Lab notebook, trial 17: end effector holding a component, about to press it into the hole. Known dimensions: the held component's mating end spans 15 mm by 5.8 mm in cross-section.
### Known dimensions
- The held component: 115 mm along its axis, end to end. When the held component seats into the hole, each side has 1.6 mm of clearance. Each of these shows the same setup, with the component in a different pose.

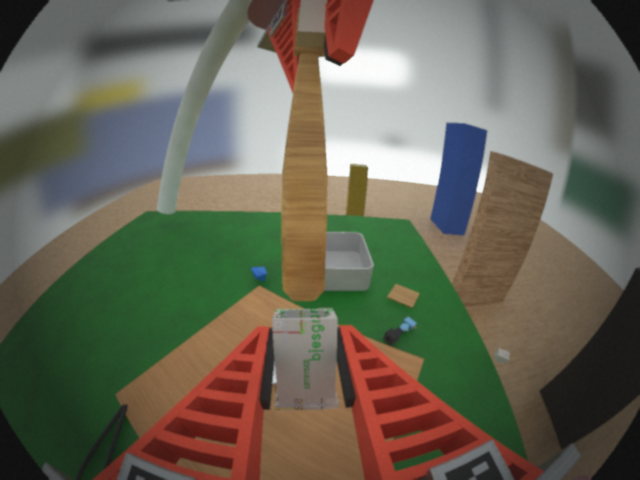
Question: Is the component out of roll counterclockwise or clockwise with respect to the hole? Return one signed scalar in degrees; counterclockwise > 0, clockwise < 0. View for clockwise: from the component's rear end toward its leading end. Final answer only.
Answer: 1
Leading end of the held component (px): [303, 298]
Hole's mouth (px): [304, 313]
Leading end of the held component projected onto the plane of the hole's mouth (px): [304, 309]

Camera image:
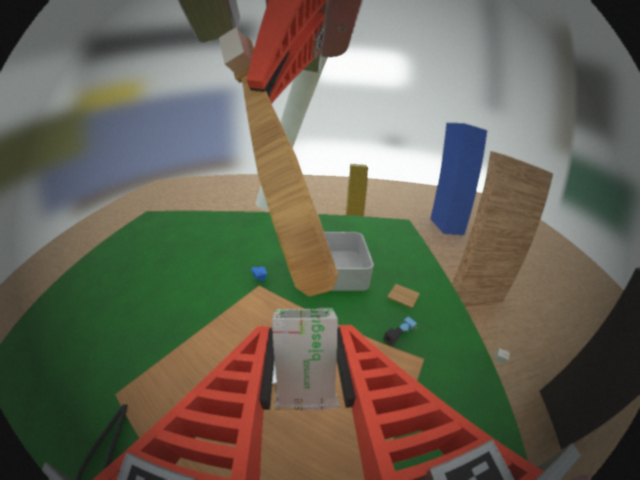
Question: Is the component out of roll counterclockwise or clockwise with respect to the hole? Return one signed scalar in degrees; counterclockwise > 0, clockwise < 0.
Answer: -19
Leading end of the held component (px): [320, 291]
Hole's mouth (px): [304, 313]
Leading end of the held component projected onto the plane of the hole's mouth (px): [320, 316]

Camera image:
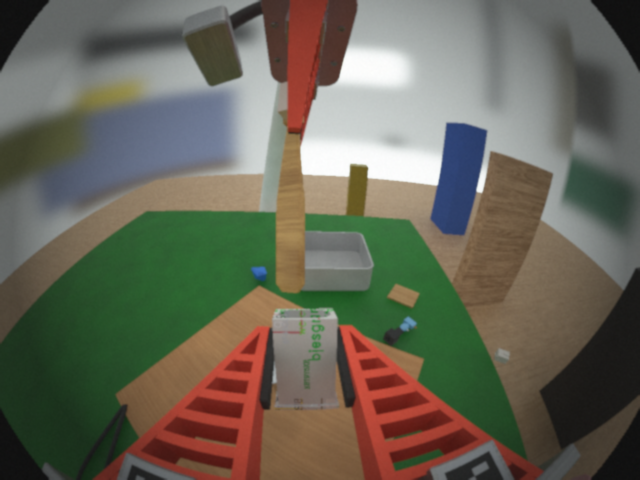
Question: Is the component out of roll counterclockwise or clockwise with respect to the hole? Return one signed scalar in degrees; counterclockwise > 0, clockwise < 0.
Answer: -22
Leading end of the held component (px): [290, 291]
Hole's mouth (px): [304, 313]
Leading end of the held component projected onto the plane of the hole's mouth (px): [290, 293]

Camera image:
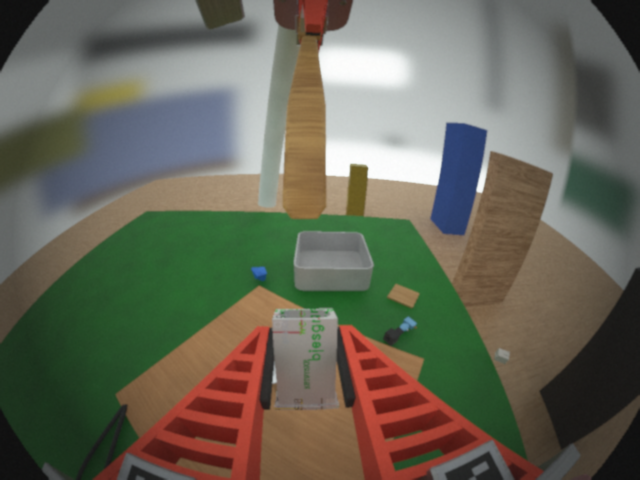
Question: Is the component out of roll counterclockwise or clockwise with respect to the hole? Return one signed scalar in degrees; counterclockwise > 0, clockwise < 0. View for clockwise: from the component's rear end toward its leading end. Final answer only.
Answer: 0
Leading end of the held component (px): [304, 218]
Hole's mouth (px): [304, 313]
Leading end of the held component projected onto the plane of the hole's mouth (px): [304, 313]

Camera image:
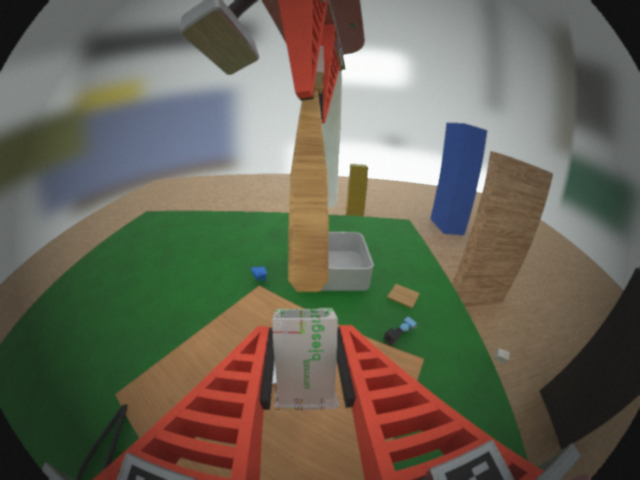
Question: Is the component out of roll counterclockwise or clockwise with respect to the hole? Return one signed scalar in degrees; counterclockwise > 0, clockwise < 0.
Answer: 4
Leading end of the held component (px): [308, 290]
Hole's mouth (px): [304, 313]
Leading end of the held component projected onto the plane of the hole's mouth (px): [308, 307]

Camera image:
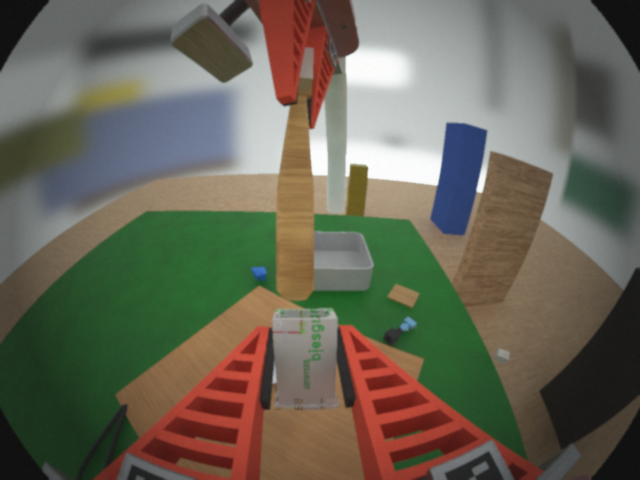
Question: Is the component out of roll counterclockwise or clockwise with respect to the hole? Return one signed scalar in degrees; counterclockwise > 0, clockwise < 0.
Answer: 6
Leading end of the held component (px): [295, 299]
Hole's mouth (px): [304, 313]
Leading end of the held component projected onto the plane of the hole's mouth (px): [295, 303]

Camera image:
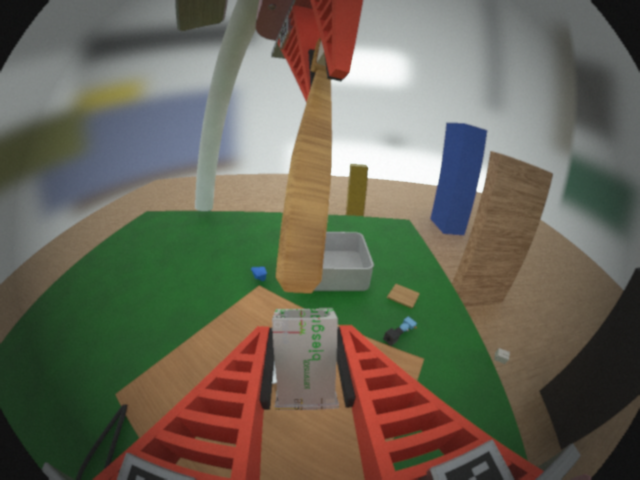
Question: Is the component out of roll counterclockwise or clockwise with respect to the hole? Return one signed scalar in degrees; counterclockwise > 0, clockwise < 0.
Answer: 18
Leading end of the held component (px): [297, 291]
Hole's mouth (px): [304, 313]
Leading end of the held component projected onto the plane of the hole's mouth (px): [298, 318]

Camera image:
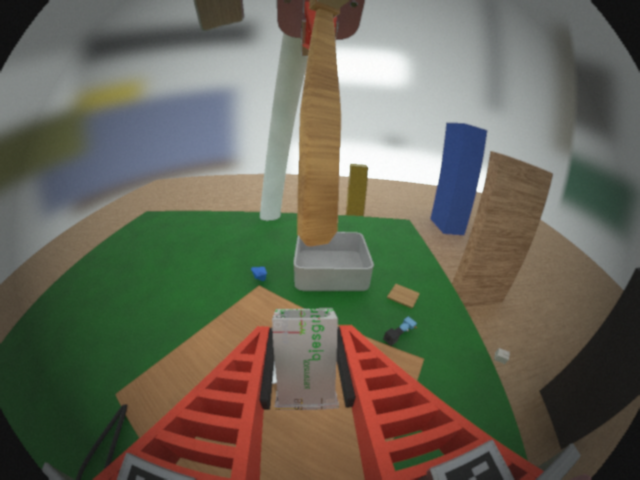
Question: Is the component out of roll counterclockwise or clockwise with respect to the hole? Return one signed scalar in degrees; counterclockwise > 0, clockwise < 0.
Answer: 27
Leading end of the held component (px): [317, 243]
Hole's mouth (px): [304, 313]
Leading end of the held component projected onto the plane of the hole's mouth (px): [317, 311]
